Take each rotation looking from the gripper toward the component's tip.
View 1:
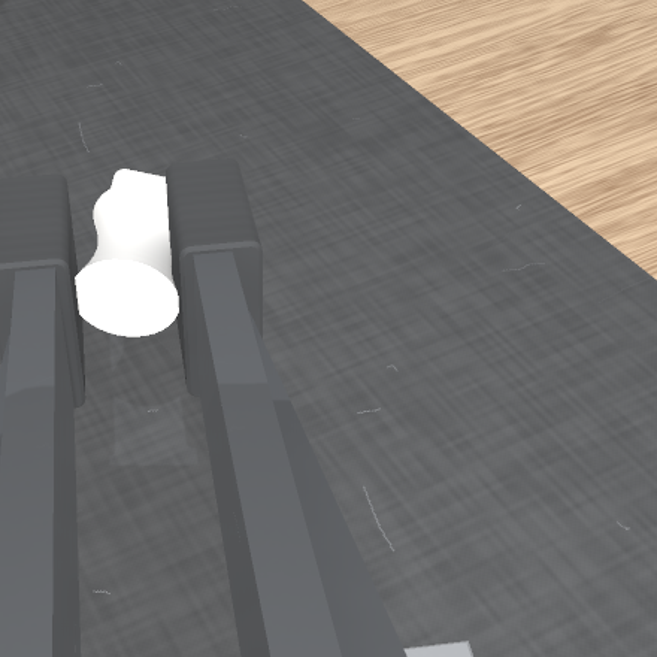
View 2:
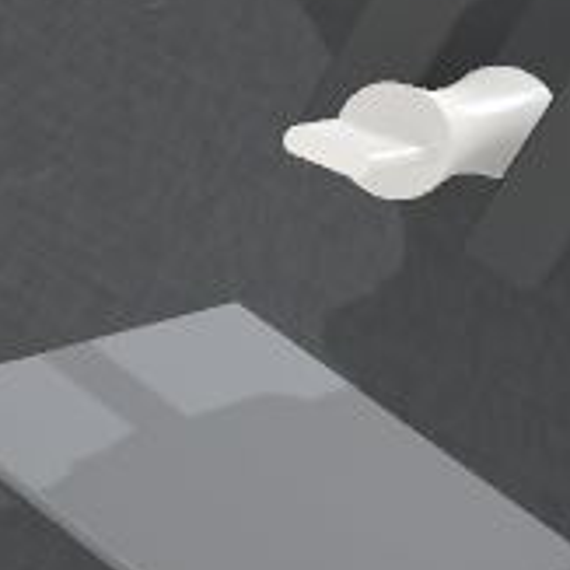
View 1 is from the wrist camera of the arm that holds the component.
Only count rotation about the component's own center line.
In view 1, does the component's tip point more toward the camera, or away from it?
Away
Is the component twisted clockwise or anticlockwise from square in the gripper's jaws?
Clockwise
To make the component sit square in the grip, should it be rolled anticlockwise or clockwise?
Anticlockwise
